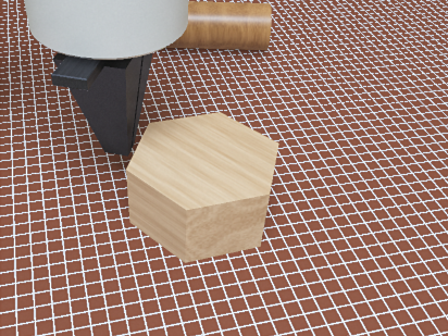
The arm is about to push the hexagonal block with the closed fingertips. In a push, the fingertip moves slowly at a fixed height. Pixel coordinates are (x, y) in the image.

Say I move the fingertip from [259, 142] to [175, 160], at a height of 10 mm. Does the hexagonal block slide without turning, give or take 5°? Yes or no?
No
